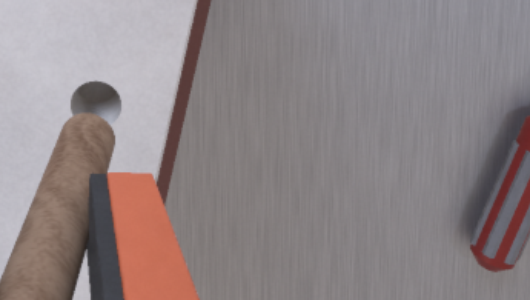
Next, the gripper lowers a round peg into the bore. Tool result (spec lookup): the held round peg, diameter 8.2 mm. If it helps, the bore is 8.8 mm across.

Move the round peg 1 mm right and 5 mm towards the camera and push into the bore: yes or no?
No. That move goes the wrong way. Swing the round peg's rear end 6° right, pivoting on its leading end. Move the round peg 1 mm right and 5 mm away from the camera. Then slide it straight in.
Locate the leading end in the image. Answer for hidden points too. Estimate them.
(88, 136)
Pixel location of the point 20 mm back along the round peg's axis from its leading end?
(67, 198)
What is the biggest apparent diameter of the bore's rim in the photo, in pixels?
51
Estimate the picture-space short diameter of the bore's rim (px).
47
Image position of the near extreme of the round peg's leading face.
(89, 117)
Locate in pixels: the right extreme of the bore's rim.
(121, 107)
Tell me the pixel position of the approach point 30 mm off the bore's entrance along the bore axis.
(91, 186)
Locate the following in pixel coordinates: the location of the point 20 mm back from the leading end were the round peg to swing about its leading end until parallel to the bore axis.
(84, 200)
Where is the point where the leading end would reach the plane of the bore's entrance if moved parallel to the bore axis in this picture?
(92, 79)
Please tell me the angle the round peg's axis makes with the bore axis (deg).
6
